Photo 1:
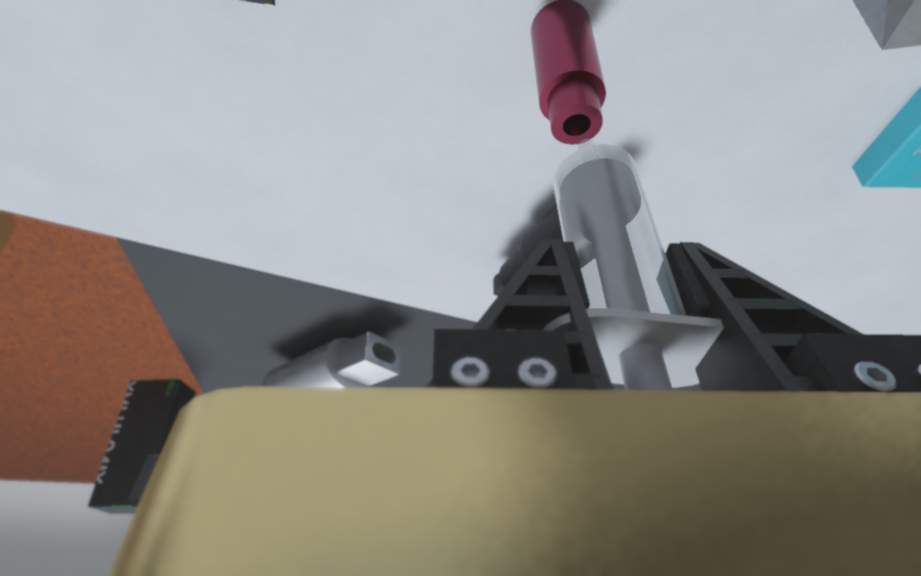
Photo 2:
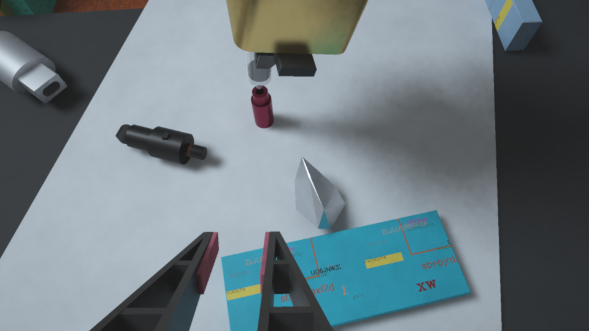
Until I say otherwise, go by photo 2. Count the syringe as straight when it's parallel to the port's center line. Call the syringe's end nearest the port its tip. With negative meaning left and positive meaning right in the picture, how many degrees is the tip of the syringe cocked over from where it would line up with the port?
-6°

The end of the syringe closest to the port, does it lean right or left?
It leans left.

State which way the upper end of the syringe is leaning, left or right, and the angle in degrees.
Right, 6 degrees

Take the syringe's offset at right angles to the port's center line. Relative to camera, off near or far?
Near

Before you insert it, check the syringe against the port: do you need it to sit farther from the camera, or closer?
Farther
